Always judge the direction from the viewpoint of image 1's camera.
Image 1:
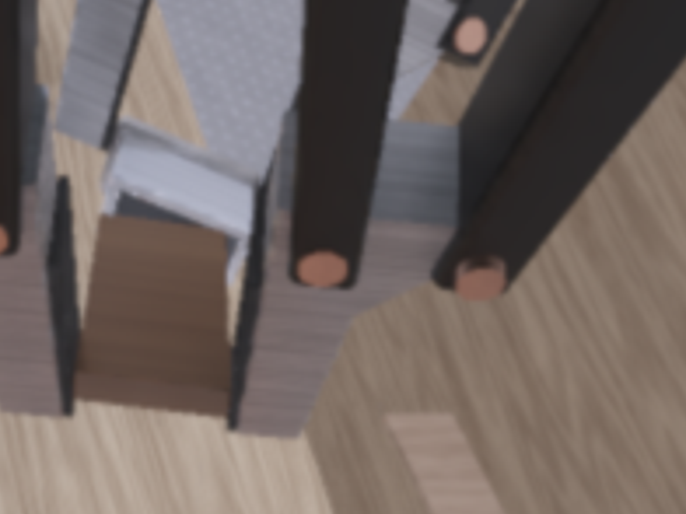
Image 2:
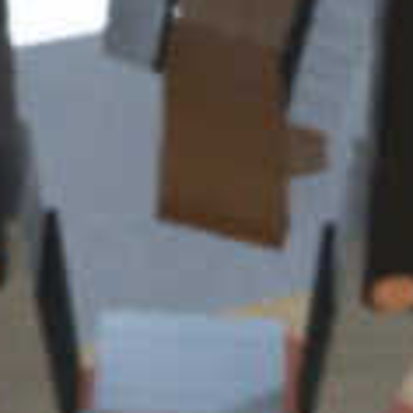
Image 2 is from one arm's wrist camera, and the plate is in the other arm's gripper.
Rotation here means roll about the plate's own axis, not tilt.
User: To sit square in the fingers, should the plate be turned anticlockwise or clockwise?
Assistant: anticlockwise

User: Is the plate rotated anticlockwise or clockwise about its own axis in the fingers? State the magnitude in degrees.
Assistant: clockwise, 3 deg
